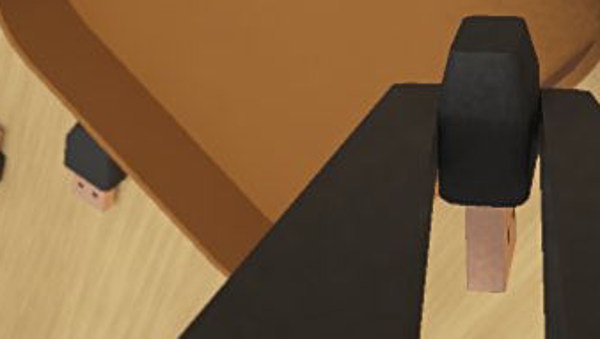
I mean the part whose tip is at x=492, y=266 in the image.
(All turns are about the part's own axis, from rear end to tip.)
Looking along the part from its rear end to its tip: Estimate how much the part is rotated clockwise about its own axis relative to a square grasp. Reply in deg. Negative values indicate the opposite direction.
6
